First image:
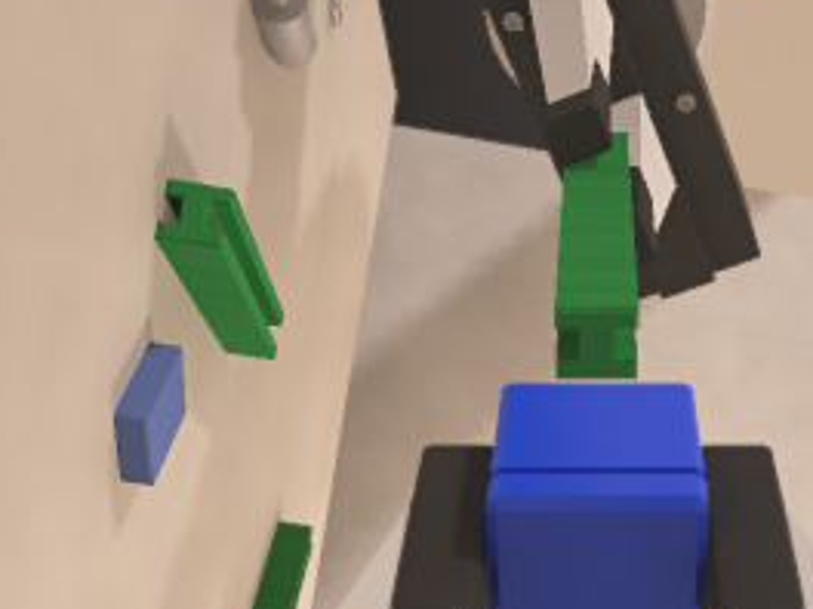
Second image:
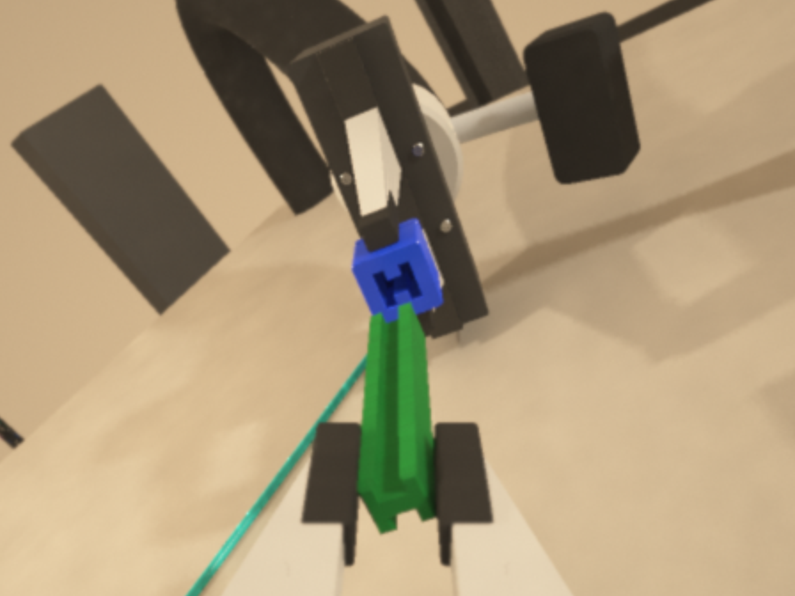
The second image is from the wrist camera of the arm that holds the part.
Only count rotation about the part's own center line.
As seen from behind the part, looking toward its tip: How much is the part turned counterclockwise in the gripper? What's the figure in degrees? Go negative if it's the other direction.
22
